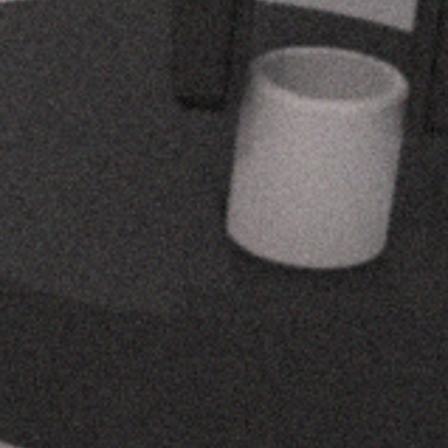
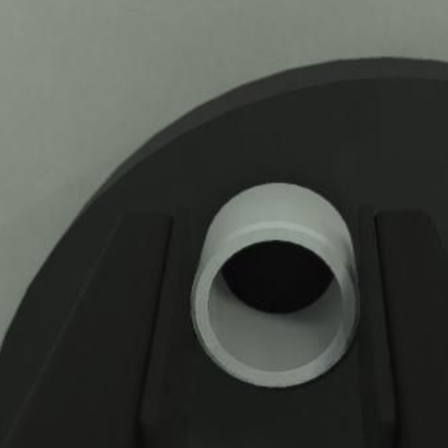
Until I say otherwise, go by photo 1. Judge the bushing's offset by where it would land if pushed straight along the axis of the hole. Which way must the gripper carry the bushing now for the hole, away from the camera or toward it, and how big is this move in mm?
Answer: Away from the camera, 6.2 mm.
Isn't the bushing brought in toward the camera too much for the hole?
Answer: Yes
